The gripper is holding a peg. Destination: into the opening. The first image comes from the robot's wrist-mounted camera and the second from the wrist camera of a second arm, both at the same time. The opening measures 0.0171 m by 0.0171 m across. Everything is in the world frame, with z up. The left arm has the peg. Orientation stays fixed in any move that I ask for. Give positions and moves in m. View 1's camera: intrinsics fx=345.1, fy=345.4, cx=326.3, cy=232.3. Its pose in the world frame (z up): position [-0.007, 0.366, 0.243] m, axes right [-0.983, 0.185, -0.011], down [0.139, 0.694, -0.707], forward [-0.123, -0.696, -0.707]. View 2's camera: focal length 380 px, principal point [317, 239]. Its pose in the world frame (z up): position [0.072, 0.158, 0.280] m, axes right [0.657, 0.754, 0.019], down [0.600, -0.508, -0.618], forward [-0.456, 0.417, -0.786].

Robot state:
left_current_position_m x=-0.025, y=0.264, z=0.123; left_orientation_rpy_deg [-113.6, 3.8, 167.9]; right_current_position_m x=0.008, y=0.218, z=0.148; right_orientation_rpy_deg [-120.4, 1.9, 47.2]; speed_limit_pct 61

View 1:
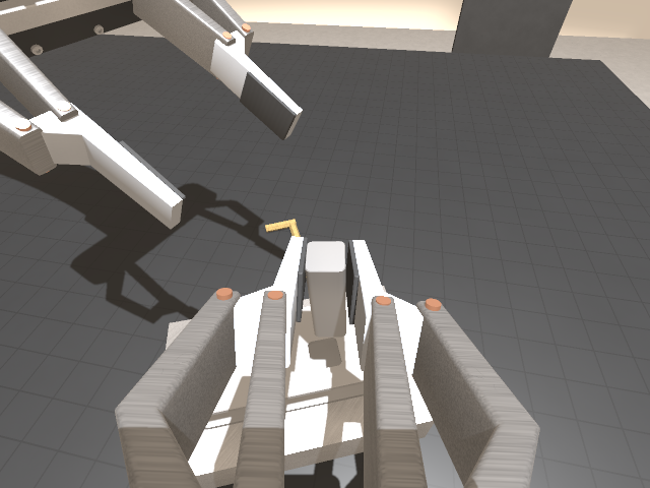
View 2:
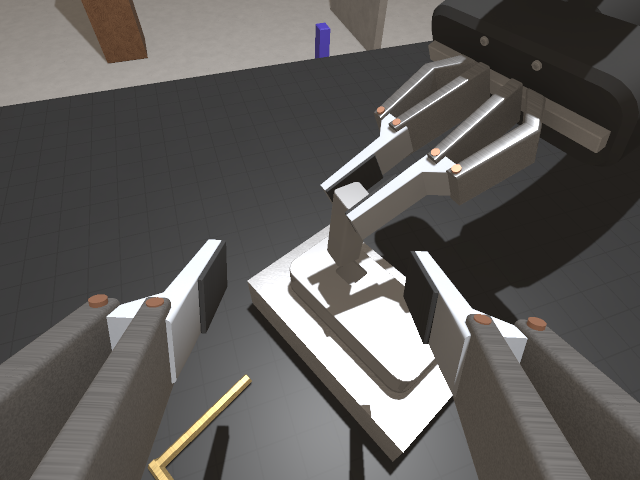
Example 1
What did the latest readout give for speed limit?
61%
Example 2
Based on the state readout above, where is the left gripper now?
x=-0.025, y=0.264, z=0.123
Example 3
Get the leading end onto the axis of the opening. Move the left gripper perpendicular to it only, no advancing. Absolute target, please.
x=-0.020, y=0.270, z=0.123
